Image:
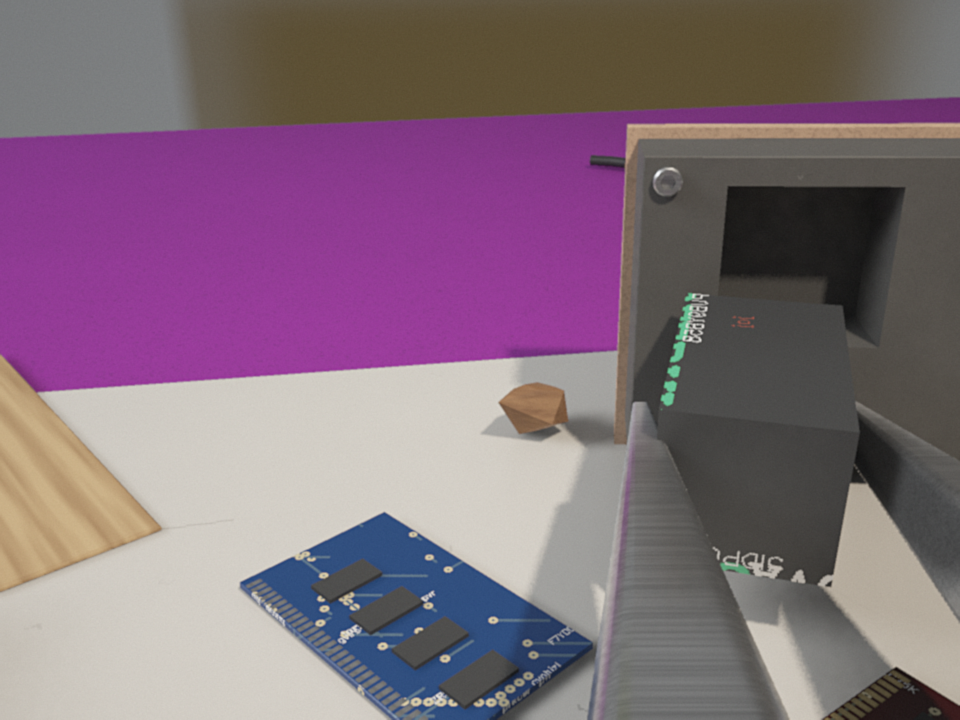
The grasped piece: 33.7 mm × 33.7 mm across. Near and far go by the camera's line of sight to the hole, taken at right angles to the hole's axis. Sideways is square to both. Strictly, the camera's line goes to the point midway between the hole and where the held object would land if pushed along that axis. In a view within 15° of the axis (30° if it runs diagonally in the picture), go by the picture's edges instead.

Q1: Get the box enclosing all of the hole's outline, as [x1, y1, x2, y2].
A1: [713, 185, 905, 347]

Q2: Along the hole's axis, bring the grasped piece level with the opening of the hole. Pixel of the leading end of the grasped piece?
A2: [749, 353]

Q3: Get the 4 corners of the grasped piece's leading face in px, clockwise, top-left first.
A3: [686, 293], [842, 305], [821, 436], [677, 419]

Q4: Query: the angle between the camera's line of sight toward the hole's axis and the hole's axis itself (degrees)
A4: 22 degrees

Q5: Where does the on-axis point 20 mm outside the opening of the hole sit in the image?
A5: [826, 297]

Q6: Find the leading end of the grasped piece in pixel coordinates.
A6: [755, 365]

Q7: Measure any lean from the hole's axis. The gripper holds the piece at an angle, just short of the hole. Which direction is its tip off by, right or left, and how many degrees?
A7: Right, 11 degrees

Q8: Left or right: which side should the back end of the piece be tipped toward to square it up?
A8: Right

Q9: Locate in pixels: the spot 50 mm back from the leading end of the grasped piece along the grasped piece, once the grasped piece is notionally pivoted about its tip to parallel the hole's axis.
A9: [801, 474]

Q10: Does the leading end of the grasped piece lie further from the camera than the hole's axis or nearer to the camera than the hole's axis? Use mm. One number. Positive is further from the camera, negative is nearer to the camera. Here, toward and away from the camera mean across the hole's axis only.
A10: +12.8

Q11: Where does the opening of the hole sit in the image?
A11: [805, 269]

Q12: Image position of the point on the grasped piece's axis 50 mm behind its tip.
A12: [747, 484]

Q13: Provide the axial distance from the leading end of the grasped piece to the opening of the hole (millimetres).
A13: 7.2 mm

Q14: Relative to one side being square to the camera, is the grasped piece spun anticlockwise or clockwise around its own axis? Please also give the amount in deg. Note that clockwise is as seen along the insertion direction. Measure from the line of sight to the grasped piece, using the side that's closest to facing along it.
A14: clockwise, 3 degrees
